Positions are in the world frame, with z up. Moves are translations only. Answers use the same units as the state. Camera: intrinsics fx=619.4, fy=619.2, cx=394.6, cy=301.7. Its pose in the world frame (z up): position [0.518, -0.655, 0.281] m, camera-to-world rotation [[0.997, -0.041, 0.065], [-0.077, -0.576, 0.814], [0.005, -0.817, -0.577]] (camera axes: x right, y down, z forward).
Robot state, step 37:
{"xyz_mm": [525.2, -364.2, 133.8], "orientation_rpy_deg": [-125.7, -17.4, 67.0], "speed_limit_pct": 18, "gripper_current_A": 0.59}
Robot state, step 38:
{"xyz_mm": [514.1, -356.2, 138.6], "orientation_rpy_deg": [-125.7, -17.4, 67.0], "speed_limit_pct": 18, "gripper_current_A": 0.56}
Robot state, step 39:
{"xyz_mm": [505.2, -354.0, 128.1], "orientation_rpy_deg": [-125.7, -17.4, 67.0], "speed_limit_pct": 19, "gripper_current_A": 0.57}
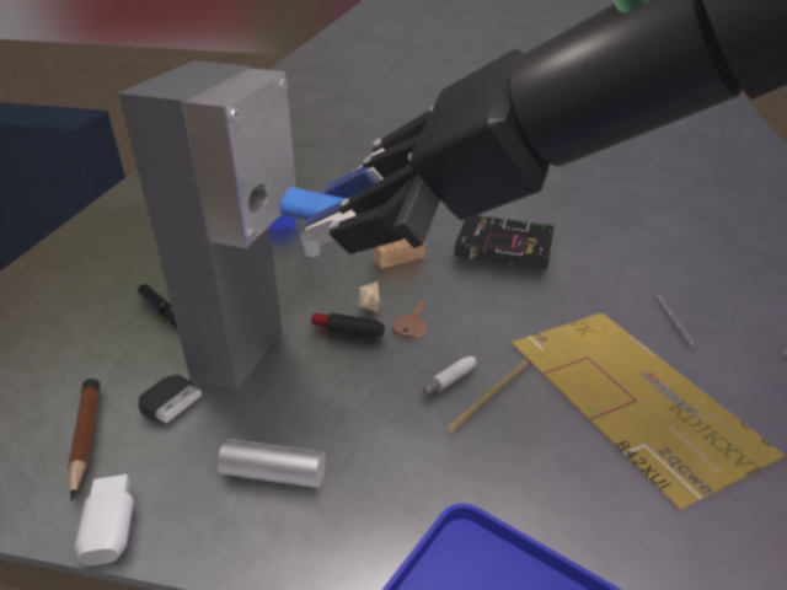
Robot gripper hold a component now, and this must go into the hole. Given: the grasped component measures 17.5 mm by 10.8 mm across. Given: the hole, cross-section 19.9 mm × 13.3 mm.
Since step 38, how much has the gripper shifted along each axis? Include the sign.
[-8.9, 2.2, -10.5]
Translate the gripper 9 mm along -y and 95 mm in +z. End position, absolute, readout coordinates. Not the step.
[505.2, -363.0, 223.1]
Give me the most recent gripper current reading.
0.57 A
